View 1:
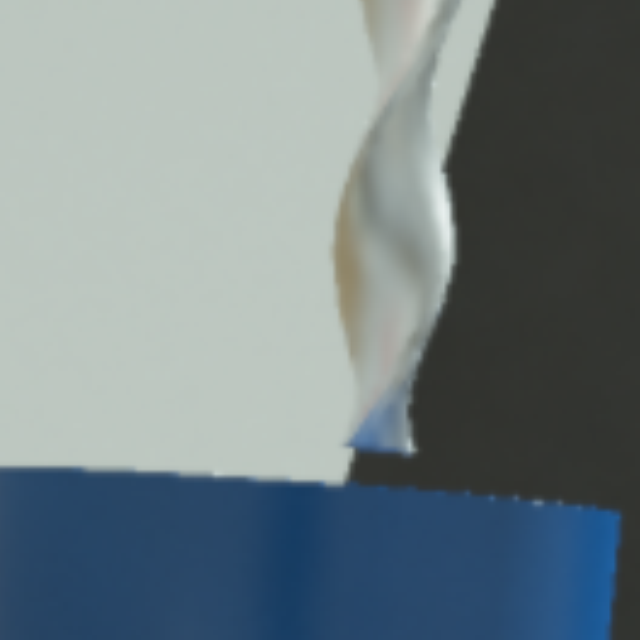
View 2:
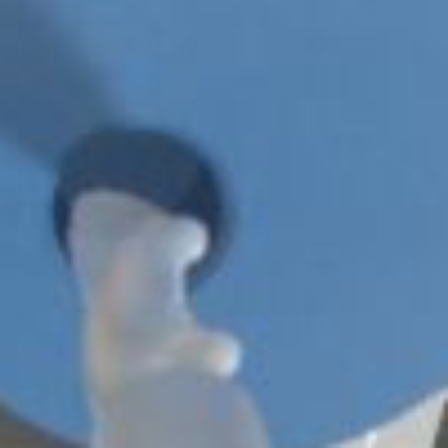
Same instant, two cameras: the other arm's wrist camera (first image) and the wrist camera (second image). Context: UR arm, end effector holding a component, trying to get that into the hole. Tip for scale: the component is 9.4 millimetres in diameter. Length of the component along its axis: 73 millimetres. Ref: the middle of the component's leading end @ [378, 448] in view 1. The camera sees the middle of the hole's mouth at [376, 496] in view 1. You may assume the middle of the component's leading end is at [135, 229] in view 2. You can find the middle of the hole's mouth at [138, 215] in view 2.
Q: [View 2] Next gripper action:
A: It's lined up and straight, so slide it straight in.

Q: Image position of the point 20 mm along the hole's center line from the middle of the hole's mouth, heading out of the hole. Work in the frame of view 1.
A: [395, 240]

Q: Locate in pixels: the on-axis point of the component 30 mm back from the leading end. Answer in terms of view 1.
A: [407, 55]

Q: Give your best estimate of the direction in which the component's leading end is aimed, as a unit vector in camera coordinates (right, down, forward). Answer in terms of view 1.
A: [-0.07, 0.99, 0.13]

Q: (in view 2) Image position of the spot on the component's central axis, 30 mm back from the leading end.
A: [164, 375]

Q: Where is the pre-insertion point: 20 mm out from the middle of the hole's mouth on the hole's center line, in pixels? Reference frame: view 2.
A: [157, 303]

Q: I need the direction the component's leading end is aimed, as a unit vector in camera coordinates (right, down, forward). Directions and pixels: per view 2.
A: [-0.10, -0.35, 0.93]

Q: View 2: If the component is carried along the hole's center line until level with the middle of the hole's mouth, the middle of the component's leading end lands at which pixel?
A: [132, 213]

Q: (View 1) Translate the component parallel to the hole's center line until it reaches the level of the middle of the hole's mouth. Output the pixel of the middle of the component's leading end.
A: [374, 496]
